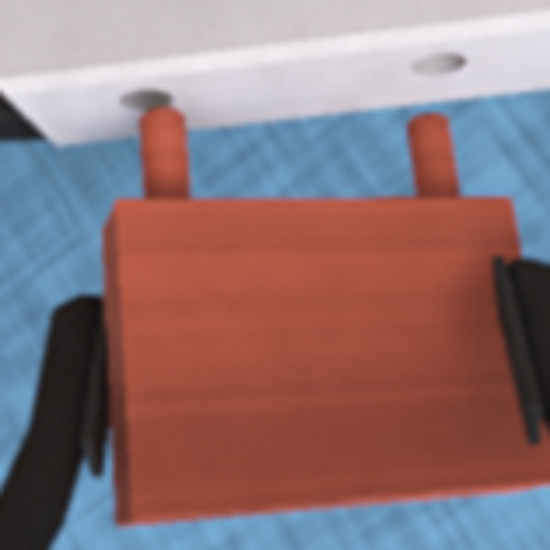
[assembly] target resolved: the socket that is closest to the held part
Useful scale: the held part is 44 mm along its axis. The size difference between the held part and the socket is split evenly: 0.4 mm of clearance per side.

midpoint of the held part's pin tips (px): (298, 116)
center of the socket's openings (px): (290, 82)
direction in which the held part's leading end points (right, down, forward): [-0.10, -0.93, 0.34]
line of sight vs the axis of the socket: 67°
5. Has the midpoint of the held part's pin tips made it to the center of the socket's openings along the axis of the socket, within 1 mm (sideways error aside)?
yes
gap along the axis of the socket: 0.7 mm
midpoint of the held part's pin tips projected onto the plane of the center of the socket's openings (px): (298, 110)
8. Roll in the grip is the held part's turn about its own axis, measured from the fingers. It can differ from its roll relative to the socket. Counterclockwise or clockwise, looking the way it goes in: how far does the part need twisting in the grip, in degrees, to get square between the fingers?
counterclockwise, 21 degrees
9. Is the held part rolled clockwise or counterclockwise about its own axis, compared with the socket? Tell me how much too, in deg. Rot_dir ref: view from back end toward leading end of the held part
clockwise, 25°
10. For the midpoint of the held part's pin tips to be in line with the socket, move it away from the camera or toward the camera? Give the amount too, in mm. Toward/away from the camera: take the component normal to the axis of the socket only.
toward, 8.6 mm
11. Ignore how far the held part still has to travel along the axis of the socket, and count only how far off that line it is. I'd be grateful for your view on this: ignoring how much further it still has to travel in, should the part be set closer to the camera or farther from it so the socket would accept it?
closer
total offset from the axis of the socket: 8.6 mm
